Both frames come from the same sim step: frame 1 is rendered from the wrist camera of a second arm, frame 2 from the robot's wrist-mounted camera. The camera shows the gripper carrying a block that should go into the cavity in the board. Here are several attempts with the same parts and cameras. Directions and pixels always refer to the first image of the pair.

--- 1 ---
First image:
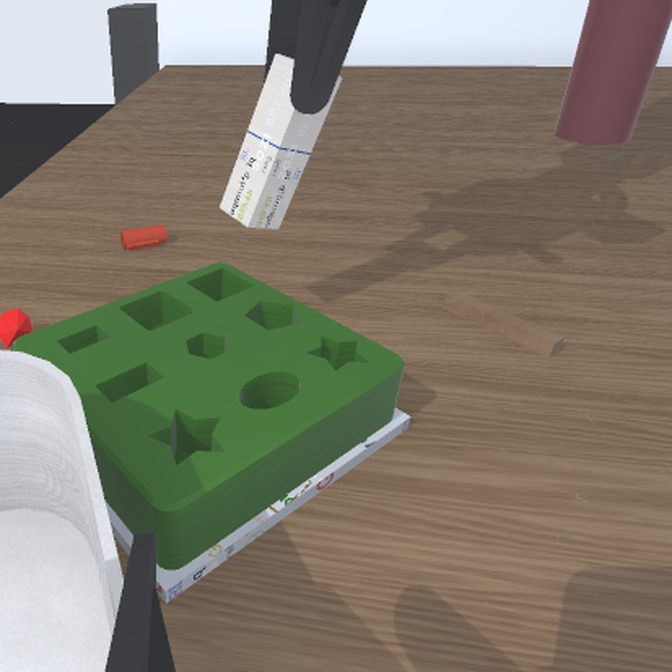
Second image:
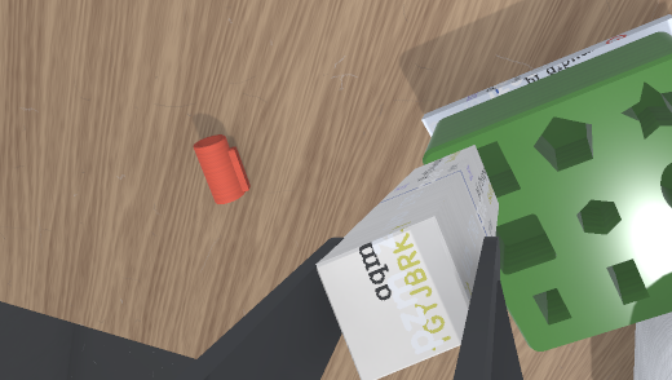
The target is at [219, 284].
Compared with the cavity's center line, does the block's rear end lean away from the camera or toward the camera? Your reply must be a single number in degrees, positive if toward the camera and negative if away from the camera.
-6

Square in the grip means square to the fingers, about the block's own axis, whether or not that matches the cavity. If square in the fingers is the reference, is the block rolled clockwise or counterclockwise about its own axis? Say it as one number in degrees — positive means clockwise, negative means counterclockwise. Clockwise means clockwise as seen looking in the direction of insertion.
-21

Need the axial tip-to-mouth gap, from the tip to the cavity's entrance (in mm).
27.7

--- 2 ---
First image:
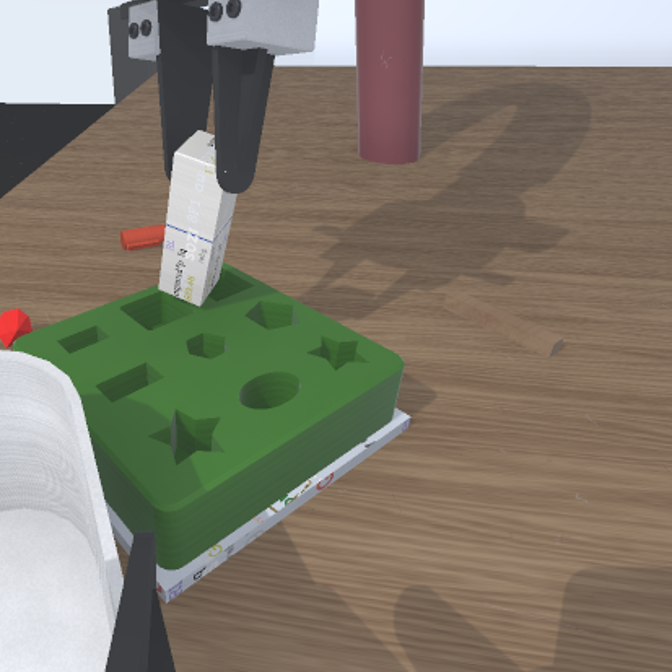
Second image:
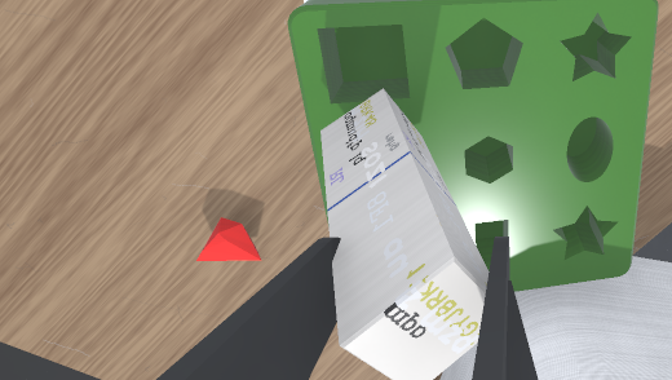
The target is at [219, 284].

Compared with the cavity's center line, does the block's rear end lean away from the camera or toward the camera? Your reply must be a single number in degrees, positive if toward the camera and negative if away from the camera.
+14

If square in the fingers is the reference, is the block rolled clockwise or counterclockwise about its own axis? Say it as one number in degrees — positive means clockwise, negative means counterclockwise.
-27

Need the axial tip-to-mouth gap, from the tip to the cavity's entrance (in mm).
6.2

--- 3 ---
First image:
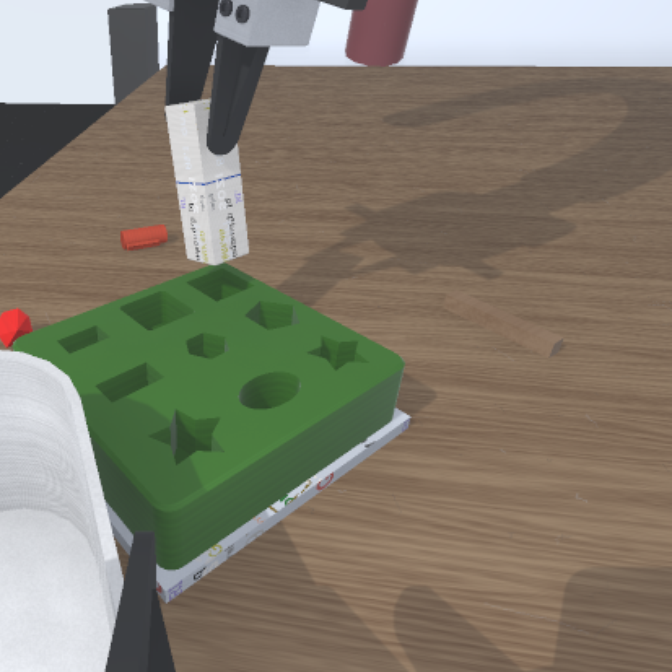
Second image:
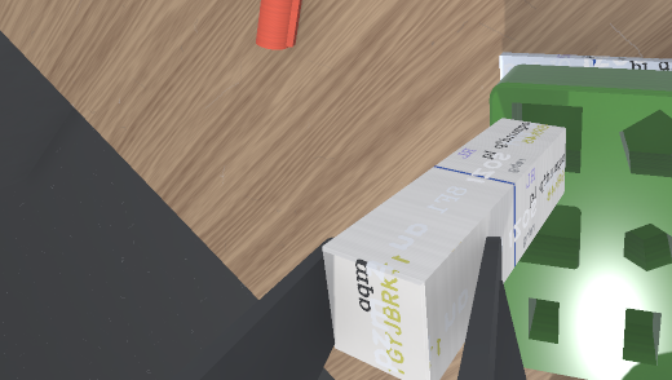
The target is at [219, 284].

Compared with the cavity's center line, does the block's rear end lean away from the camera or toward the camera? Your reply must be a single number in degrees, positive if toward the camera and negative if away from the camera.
-10

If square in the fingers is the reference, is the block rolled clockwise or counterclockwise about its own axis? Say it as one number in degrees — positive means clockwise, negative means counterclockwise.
+1

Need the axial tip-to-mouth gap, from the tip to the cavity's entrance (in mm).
12.9

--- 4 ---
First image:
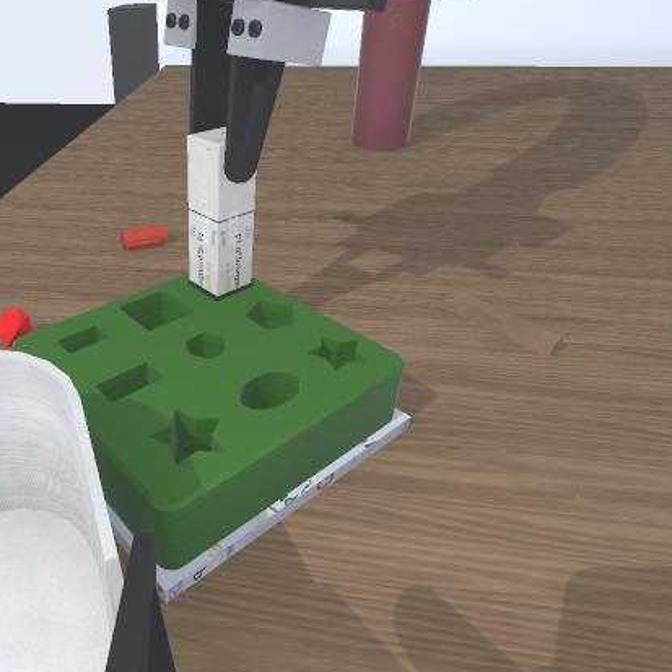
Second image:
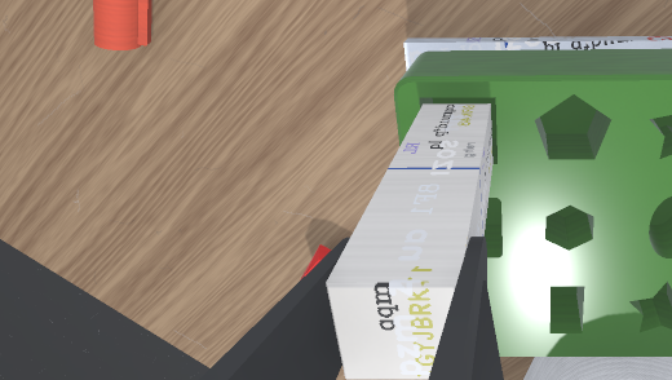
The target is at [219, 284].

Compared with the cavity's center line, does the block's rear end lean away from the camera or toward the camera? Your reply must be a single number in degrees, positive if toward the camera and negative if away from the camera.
0

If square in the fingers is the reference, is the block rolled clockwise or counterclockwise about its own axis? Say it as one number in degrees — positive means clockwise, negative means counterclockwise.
0

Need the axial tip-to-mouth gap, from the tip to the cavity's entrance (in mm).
1.1

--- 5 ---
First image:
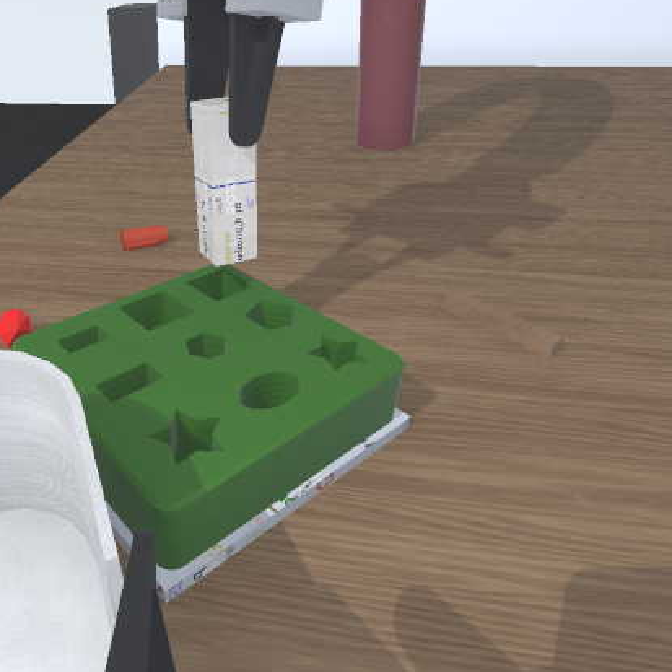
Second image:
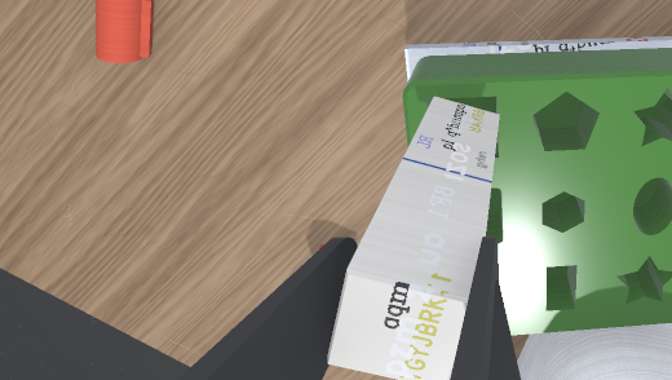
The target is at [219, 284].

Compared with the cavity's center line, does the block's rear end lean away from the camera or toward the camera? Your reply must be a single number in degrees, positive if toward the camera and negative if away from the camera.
-4

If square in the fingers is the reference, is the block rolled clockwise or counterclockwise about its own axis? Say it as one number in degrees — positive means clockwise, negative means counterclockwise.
+18

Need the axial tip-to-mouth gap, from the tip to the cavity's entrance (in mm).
12.6
